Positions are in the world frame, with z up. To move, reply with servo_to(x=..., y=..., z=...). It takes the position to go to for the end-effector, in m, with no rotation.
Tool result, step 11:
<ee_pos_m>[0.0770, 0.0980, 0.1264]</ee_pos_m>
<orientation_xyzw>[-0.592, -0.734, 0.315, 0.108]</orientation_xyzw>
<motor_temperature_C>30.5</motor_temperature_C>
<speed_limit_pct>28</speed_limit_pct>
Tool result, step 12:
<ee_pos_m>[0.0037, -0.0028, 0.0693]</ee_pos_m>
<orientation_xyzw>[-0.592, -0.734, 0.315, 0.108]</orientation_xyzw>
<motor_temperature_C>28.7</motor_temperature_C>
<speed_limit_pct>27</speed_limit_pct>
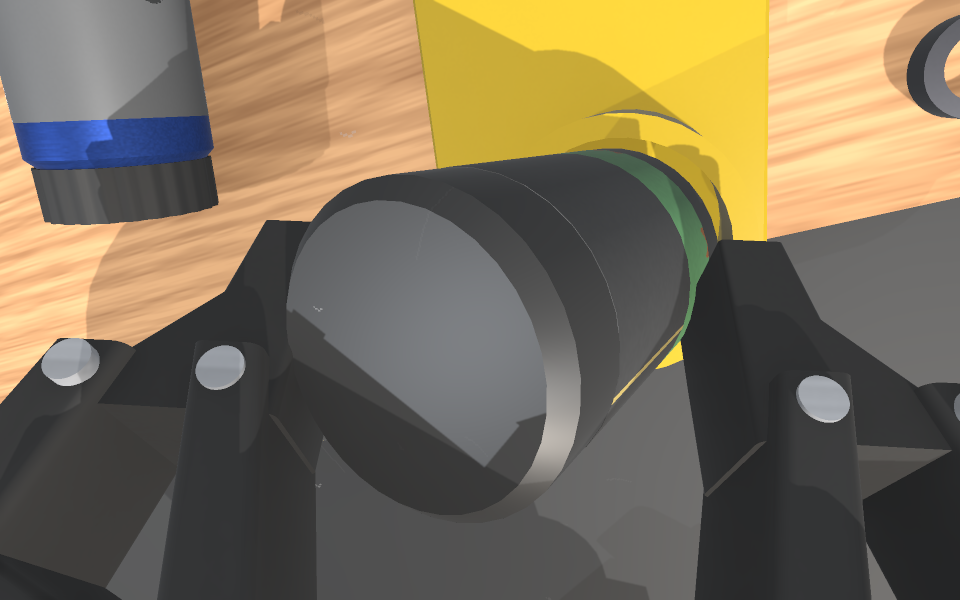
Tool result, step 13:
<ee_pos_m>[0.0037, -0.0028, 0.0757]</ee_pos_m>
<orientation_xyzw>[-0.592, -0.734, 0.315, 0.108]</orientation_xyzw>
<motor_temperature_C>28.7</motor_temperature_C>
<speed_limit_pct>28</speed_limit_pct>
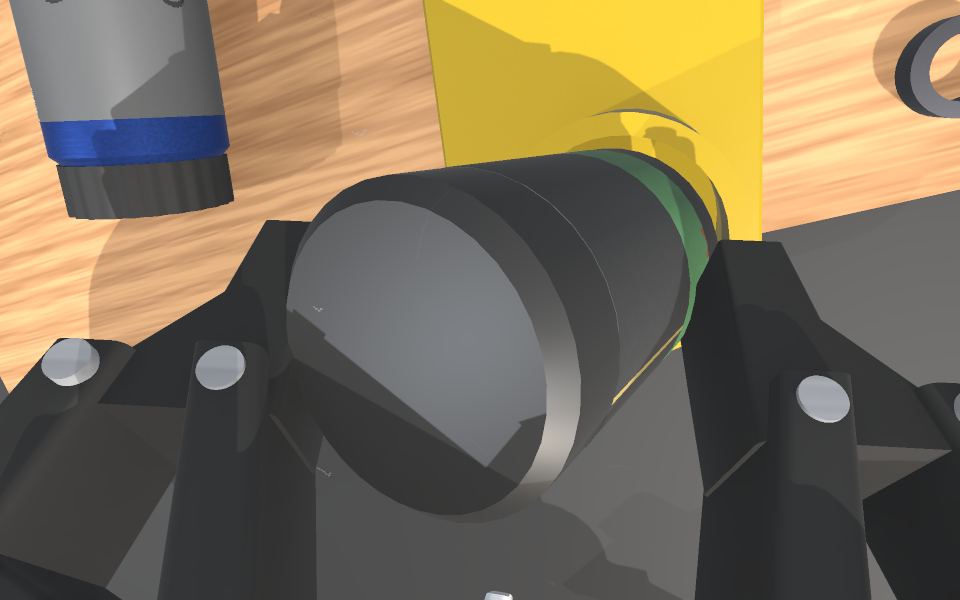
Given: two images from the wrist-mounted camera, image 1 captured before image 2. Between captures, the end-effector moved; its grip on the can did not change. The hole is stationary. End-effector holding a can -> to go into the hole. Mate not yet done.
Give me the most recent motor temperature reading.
28.7 C
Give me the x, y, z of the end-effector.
[0.0037, -0.0028, 0.0757]
